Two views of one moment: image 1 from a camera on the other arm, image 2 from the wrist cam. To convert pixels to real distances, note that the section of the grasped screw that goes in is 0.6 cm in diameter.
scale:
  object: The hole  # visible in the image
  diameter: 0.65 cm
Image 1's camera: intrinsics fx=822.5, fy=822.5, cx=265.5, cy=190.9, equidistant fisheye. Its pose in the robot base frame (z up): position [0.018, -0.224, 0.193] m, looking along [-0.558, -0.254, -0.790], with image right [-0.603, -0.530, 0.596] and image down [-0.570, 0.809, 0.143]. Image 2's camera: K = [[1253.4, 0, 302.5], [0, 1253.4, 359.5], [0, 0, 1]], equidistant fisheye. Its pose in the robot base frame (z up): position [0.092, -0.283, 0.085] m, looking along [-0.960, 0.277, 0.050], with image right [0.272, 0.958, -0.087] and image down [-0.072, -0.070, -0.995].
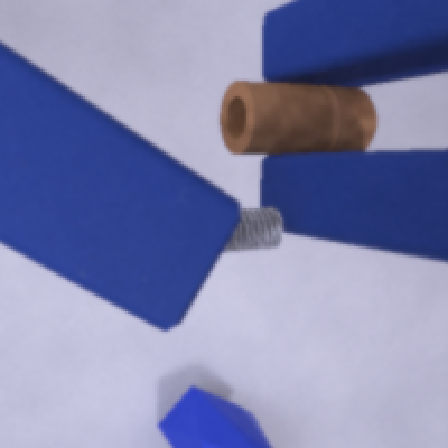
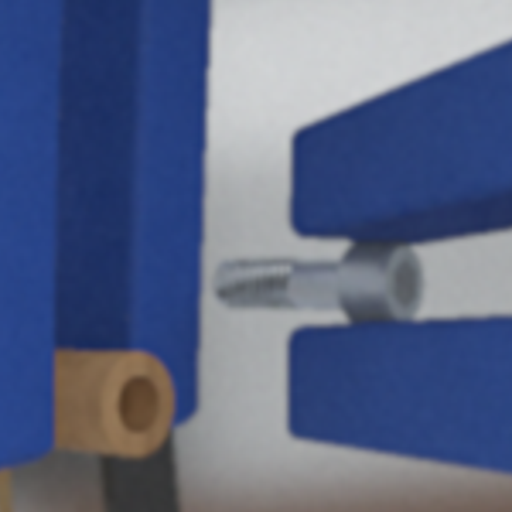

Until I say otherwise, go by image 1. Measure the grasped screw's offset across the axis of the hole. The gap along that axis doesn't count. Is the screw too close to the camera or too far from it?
Too close
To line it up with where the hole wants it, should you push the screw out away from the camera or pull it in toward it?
Push out
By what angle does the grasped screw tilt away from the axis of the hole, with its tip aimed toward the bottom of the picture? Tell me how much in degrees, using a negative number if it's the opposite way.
-1.2
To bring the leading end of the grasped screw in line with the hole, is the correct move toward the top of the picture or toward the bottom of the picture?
up
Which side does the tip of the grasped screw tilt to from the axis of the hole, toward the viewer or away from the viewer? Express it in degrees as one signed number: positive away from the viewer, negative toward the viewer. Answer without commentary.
-1.0
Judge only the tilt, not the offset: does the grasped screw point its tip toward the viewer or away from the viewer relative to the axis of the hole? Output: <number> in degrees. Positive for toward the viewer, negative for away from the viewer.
1.0
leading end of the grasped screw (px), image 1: x=274, y=227
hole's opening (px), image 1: x=236, y=117
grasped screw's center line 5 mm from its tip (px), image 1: x=242, y=230
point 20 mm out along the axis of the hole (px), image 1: x=112, y=114
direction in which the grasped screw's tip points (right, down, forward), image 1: [0.87, -0.04, 0.48]
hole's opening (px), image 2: x=138, y=404
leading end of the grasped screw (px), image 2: x=228, y=283
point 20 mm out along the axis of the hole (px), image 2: x=284, y=413
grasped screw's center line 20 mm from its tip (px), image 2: x=372, y=283
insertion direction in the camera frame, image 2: [-0.80, -0.02, 0.60]
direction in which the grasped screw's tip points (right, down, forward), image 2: [-0.81, -0.03, 0.58]
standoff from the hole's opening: 0 mm
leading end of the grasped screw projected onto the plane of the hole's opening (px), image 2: x=226, y=283
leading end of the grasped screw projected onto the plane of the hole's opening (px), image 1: x=275, y=227
